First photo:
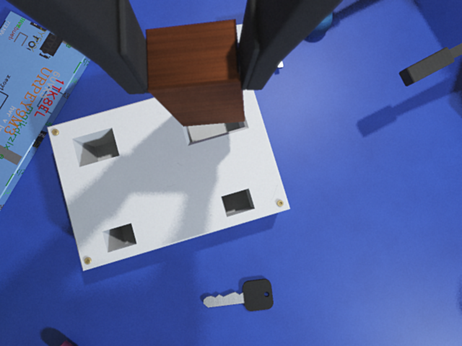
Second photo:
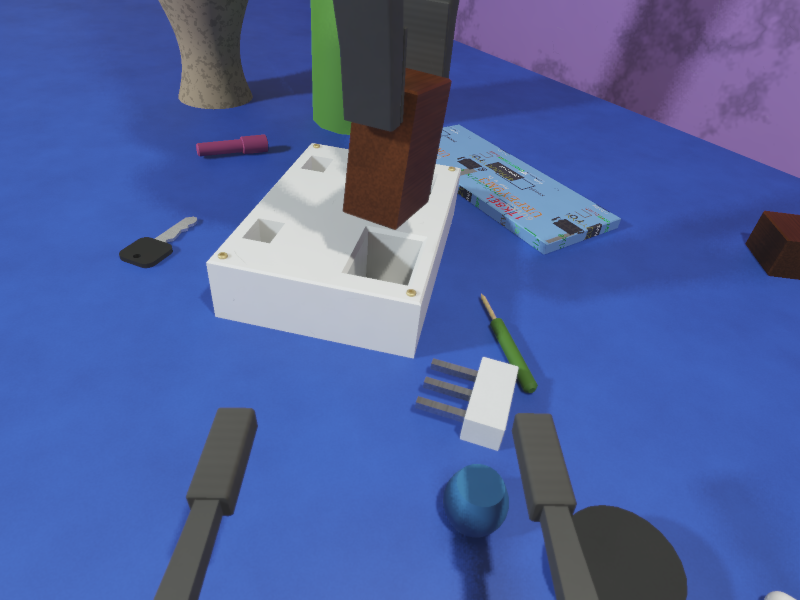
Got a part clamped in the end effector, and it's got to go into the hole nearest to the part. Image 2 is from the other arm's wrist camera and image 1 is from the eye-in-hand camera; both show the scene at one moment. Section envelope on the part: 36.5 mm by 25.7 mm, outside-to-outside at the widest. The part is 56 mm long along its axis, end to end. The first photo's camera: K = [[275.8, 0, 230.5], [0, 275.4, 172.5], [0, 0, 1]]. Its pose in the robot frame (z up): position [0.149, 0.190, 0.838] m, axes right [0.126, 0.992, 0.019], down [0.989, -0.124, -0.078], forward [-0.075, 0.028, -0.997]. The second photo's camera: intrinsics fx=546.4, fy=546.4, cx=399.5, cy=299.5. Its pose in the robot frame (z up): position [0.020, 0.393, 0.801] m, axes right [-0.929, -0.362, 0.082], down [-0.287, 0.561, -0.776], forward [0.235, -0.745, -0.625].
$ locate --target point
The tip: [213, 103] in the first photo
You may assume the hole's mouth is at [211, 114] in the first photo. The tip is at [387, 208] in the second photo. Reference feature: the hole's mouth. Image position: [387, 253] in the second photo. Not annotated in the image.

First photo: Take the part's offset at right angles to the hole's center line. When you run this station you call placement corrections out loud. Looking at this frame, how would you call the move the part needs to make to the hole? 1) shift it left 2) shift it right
1
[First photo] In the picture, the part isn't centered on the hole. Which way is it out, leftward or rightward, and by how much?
Rightward, 1.8 mm
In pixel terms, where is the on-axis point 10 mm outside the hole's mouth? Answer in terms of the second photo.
[388, 236]
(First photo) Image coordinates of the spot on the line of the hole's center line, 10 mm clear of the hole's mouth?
[211, 110]
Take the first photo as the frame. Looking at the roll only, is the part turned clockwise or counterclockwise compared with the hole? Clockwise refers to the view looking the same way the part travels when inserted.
Clockwise
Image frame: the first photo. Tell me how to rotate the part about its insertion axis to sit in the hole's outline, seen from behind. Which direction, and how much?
Counterclockwise, 13 degrees
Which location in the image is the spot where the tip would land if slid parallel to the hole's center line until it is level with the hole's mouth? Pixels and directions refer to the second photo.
[383, 255]
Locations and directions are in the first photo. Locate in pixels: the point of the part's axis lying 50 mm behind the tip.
[194, 61]
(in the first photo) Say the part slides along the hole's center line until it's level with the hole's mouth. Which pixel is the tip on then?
[214, 115]
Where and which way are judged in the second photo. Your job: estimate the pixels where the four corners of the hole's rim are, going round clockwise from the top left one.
[368, 228], [423, 238], [408, 283], [346, 271]
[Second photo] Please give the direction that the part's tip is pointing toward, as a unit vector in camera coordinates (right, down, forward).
[-0.15, 0.82, 0.55]
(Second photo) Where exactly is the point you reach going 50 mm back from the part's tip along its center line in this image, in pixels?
[404, 94]
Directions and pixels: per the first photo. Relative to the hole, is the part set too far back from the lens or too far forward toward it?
Too far forward toward the lens, 1.1 mm.
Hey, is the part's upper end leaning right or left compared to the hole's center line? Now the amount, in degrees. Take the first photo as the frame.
Left, 6 degrees
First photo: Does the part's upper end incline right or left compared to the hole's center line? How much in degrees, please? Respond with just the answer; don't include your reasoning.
Left, 6 degrees
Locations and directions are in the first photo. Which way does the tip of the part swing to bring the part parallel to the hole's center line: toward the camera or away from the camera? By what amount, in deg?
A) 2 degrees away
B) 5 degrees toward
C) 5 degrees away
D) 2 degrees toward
A
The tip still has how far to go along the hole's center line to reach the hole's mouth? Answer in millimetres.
25.5 mm
